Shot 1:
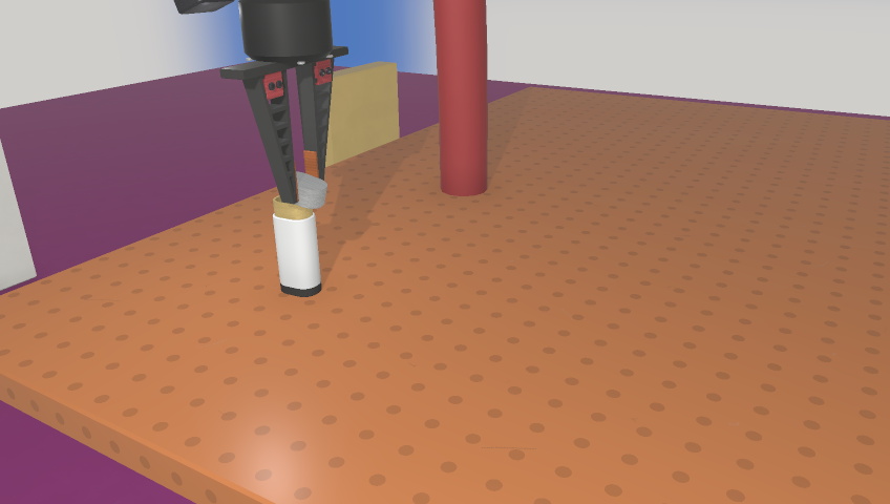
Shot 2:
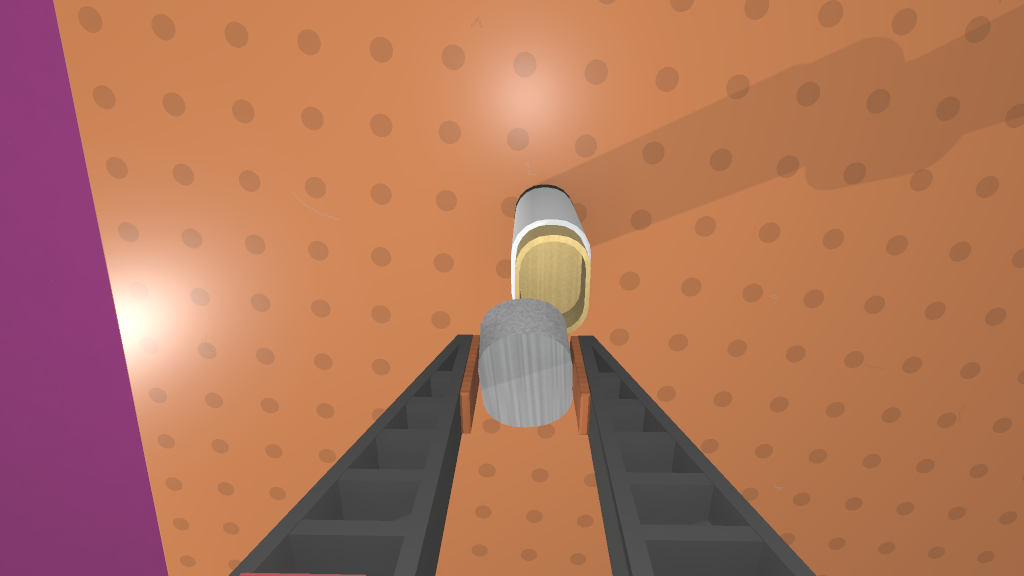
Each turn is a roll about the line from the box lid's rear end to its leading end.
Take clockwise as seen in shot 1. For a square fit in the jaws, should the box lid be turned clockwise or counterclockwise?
Clockwise
